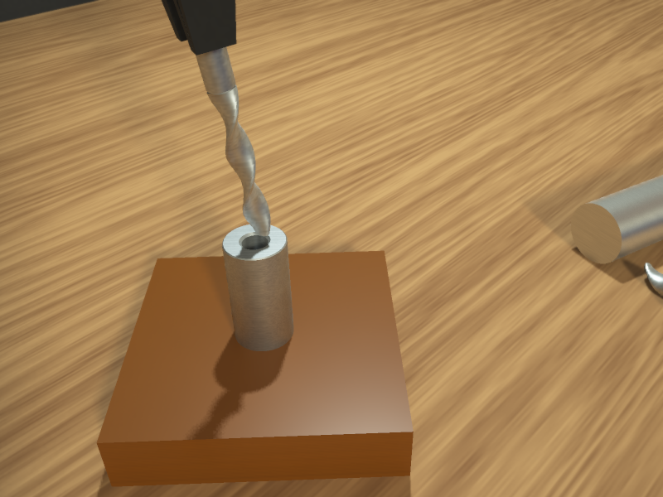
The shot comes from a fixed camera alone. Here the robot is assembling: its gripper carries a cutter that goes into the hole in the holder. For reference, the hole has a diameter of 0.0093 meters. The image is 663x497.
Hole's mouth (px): (254, 240)
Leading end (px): (261, 229)
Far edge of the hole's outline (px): (253, 233)
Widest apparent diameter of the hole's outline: 27 px
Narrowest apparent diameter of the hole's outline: 15 px
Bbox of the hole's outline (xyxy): [241, 233, 267, 248]
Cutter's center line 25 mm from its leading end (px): (244, 169)
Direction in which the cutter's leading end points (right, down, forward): [0.15, 0.76, 0.64]
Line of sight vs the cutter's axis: 53 degrees
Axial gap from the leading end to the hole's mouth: 3.5 mm
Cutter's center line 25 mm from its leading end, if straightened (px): (254, 165)
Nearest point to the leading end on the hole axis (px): (253, 232)
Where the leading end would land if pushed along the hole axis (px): (262, 238)
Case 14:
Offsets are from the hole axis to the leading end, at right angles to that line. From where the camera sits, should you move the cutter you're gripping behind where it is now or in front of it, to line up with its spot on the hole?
In front
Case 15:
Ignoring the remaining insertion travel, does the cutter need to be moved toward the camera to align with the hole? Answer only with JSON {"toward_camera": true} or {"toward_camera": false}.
{"toward_camera": true}
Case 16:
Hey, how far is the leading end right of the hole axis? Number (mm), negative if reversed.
2.7
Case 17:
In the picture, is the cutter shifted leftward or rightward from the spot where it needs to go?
It's shifted rightward.
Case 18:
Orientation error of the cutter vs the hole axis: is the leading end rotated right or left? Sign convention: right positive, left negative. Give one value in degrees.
8
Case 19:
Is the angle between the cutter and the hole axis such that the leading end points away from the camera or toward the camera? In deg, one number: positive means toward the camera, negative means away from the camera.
-4
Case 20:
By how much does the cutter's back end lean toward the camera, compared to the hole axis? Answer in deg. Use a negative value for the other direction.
4
